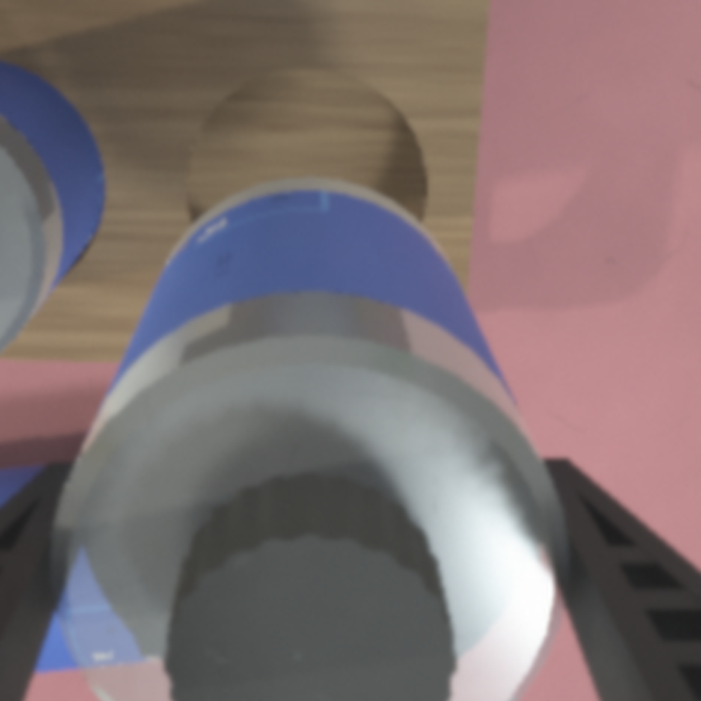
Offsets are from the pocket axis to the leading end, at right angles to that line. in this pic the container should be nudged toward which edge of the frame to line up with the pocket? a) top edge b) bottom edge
a
